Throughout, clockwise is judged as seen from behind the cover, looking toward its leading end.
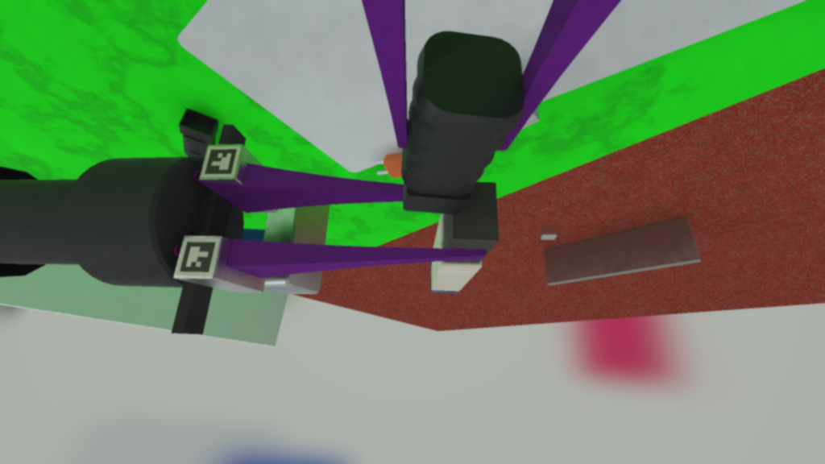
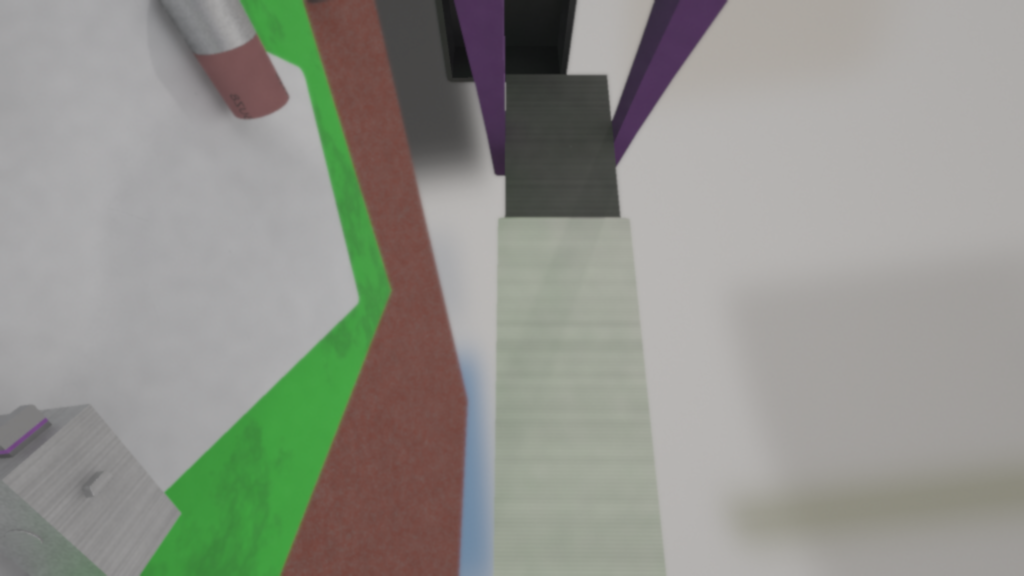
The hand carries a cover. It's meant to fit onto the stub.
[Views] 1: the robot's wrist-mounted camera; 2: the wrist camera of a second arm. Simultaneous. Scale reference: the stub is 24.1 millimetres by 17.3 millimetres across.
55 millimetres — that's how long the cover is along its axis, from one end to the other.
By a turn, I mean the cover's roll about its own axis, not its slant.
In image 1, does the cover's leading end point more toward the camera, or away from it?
away
